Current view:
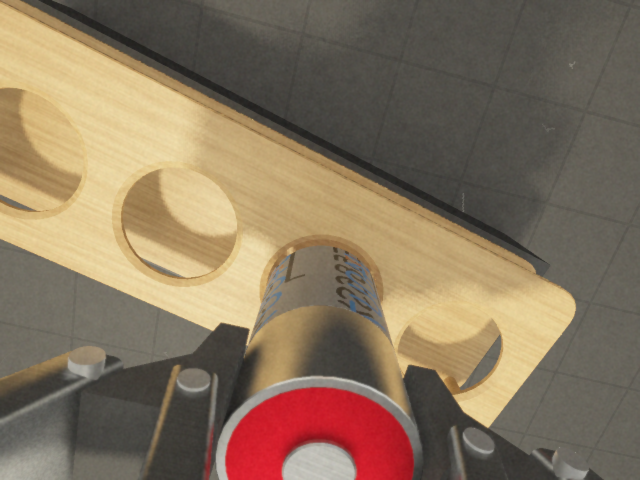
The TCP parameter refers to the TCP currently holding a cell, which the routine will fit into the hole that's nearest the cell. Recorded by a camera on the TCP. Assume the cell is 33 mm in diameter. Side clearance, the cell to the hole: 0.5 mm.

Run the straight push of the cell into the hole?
Yes. It's lined up and straight, so slide it straight in.

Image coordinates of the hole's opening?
(321, 293)

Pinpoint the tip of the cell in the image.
(321, 297)

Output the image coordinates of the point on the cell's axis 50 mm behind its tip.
(319, 417)

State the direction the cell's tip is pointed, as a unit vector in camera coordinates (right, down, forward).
[0.01, -0.30, 0.95]

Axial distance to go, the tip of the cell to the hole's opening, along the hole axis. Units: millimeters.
3 mm

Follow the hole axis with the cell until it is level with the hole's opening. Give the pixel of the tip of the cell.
(321, 293)
